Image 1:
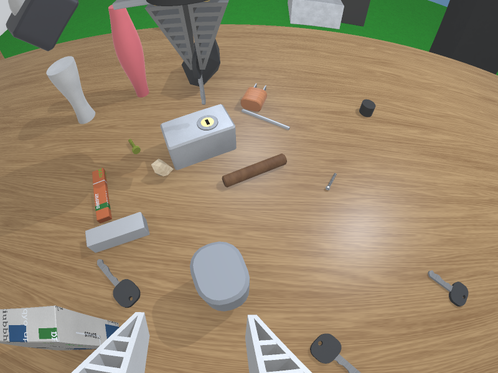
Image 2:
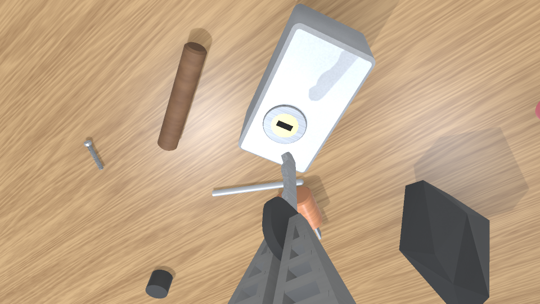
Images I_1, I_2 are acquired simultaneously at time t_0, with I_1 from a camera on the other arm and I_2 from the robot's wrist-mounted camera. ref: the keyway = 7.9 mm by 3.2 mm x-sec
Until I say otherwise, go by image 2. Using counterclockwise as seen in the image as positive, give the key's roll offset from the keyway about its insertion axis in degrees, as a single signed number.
-28
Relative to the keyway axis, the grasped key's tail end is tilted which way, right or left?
right
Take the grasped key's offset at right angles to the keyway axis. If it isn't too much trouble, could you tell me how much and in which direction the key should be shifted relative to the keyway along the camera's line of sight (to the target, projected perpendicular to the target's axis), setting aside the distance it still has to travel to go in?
1 mm toward the camera
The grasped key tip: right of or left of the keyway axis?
right
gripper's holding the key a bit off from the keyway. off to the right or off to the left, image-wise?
to the right
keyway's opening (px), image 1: (207, 122)
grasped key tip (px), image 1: (204, 103)
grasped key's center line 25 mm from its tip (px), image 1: (200, 82)
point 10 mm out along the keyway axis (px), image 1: (206, 114)
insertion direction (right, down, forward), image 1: [0.00, 0.52, 0.86]
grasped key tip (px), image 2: (288, 154)
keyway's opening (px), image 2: (284, 125)
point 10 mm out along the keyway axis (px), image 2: (283, 136)
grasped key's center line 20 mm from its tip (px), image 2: (288, 184)
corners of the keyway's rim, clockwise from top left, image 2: (278, 120), (293, 126), (290, 131), (275, 125)
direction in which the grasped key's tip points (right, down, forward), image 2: [0.04, -0.59, 0.81]
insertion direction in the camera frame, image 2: [0.08, -0.57, 0.82]
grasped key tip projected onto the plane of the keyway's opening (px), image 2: (289, 128)
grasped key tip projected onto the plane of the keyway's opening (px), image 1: (206, 120)
